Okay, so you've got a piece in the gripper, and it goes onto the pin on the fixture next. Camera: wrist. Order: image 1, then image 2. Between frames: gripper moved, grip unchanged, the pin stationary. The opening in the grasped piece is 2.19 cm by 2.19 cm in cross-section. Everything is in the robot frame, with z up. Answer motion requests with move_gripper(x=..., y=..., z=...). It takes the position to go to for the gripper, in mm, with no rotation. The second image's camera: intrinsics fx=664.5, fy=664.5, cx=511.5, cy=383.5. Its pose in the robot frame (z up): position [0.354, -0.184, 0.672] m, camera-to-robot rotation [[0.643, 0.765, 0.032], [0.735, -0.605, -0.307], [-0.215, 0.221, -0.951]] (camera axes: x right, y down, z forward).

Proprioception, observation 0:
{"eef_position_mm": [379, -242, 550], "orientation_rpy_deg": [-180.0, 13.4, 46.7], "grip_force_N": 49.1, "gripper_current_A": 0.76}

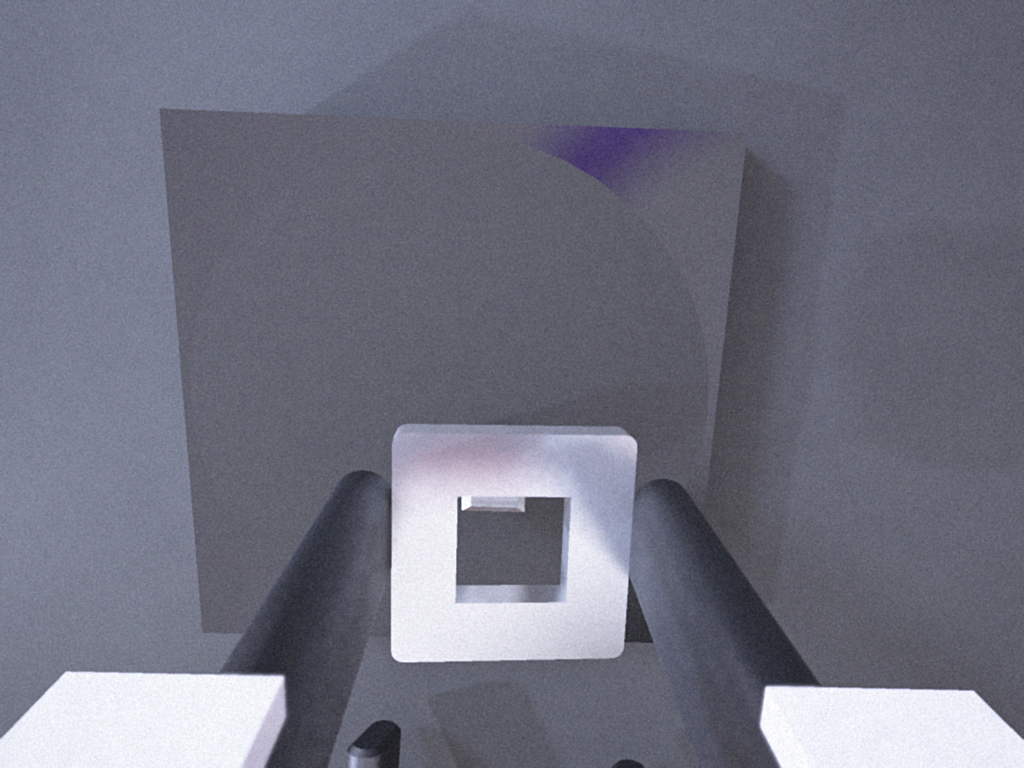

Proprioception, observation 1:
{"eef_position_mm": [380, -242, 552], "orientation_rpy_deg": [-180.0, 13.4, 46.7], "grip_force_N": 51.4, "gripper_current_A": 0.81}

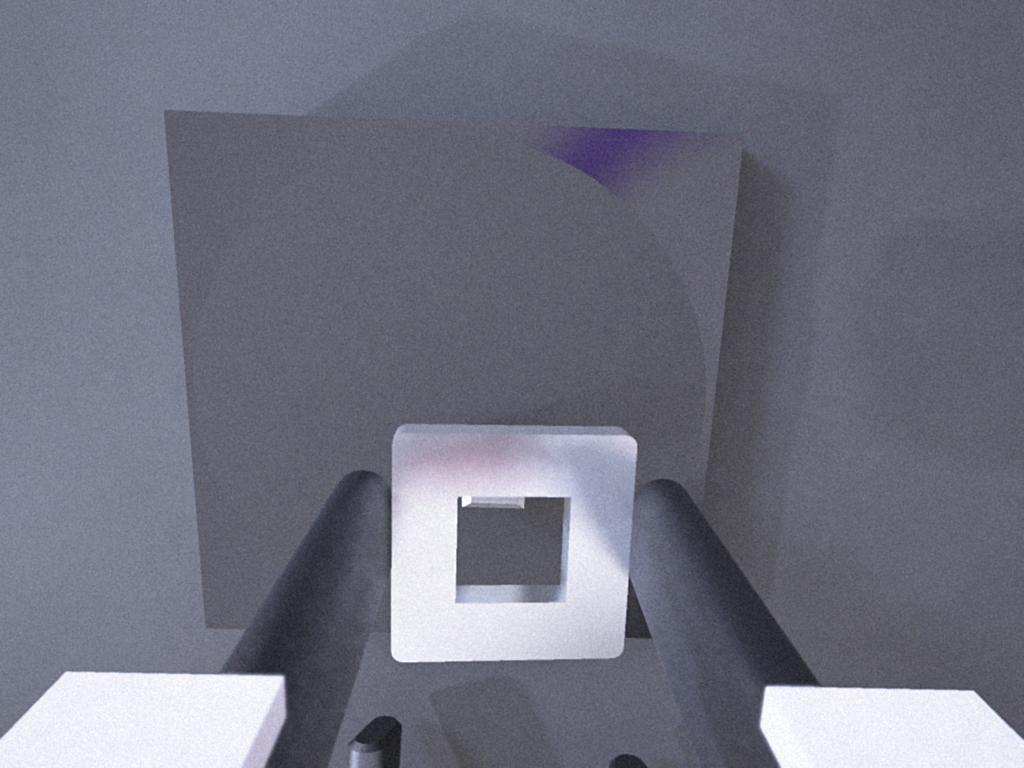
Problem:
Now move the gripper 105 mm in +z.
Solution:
move_gripper(x=380, y=-242, z=657)
